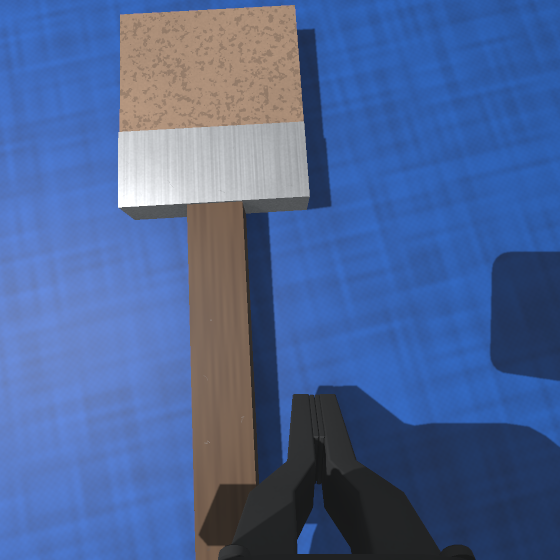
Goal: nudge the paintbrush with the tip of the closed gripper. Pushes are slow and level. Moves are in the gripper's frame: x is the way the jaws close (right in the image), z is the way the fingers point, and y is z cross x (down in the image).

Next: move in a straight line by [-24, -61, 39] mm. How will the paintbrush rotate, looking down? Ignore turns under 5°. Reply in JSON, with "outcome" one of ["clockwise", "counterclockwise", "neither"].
{"outcome": "neither"}
